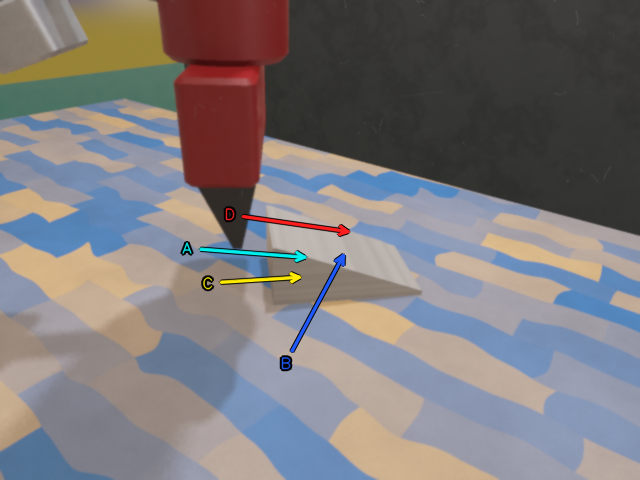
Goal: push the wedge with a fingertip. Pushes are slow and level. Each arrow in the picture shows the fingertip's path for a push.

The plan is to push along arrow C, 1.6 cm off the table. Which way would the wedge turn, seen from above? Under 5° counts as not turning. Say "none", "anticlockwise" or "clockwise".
anticlockwise
